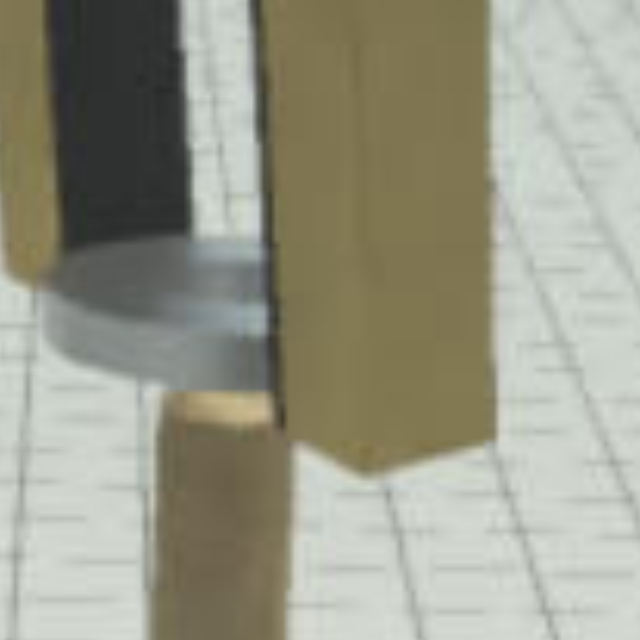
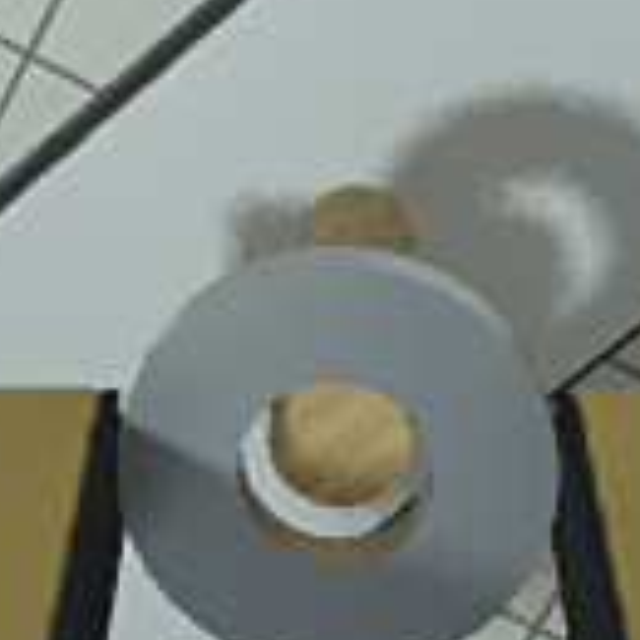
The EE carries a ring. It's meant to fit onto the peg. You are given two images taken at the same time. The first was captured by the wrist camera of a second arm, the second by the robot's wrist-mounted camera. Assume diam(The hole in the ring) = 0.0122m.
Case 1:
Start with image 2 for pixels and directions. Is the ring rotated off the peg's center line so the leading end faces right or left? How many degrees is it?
0°
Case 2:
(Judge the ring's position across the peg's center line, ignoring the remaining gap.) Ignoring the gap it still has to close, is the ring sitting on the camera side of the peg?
Yes
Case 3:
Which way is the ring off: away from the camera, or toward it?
toward
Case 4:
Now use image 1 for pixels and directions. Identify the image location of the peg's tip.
(228, 405)
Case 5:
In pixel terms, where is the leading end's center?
(245, 340)
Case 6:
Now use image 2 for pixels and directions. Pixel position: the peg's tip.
(338, 440)
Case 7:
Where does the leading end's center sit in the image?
(337, 450)
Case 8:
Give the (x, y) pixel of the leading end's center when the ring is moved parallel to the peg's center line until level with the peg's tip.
(339, 424)
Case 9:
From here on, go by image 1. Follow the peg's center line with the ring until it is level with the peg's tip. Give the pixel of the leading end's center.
(243, 403)
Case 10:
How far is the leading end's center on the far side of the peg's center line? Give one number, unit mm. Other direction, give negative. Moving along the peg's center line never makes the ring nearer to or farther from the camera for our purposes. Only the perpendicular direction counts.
1
